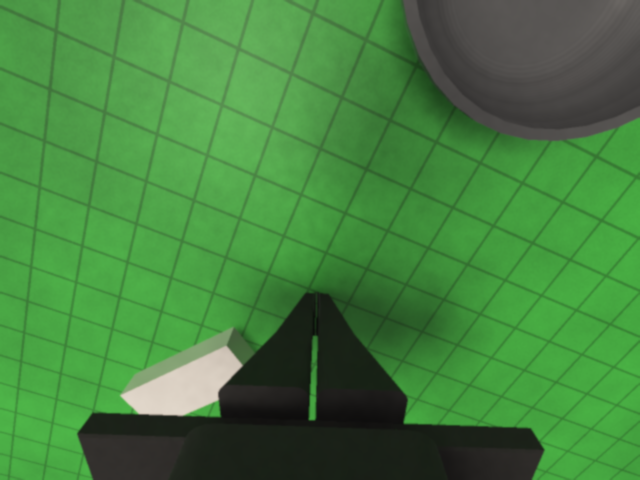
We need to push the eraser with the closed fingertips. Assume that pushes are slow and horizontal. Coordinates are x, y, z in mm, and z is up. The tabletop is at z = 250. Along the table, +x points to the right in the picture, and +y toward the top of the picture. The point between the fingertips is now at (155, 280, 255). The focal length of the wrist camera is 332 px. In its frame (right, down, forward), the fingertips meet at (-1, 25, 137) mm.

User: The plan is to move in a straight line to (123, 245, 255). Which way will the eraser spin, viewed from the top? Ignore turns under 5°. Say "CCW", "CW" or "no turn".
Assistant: CW
